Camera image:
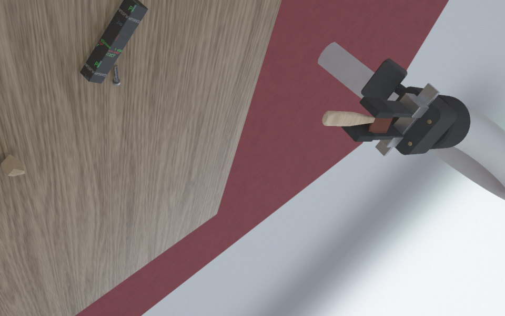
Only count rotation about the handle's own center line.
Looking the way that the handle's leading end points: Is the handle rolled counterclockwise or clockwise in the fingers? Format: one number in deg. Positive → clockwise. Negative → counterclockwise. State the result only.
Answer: 16.9

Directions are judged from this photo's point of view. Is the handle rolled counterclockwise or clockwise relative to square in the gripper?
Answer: counterclockwise

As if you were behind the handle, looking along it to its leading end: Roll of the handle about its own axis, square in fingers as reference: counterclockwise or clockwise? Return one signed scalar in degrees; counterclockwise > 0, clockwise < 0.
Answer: -16.9

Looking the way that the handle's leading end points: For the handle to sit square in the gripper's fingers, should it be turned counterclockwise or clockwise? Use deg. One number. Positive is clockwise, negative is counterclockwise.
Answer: -16.9
